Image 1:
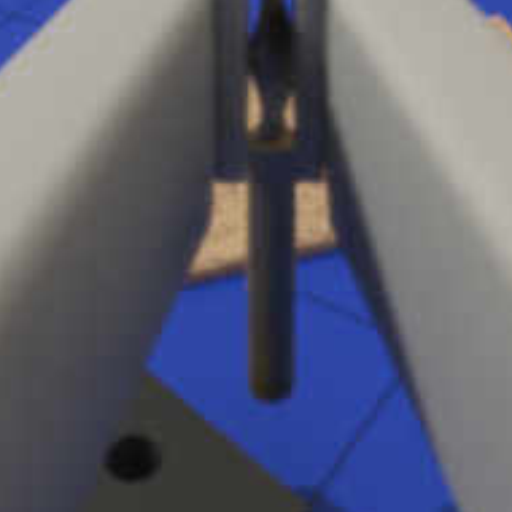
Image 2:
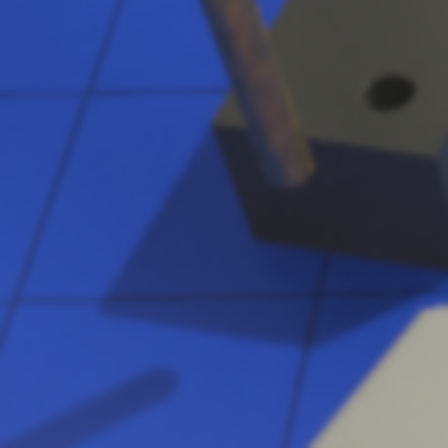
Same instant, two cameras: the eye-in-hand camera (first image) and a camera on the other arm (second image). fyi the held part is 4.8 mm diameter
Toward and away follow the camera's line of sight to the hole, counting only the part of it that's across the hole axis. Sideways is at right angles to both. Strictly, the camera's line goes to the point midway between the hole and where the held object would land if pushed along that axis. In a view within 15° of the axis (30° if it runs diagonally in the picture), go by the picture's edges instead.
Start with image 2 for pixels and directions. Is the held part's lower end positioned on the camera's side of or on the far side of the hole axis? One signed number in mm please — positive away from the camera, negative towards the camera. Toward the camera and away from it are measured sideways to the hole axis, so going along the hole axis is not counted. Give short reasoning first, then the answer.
Image 2: bottom at (289, 173), hole at (388, 92)
Image 1: bottom at (271, 389), hole at (134, 456)
Let g be the gap along the axis, d the offset away from image 2's camera, and s the offset to the right in image 2
s ≈ -11.8 mm
In image 2 it looks -5.7 mm out along the axis: 0.74 g + 0.67 d + 0.02 s = -5.7
In image 1 it looks 4.5 mm out along the axis: 0.67 g - 0.7 d + 0.27 s = 4.5
Solving: g = 1.4 mm, d = -9.7 mm
=> -9.7
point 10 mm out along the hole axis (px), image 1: (128, 380)
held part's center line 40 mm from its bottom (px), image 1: (271, 50)
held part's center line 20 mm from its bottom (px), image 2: (238, 31)
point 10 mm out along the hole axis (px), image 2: (368, 21)
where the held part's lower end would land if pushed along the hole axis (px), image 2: (293, 182)
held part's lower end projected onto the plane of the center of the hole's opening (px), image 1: (271, 399)

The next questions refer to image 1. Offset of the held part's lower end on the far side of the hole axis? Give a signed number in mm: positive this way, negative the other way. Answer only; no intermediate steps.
5.8
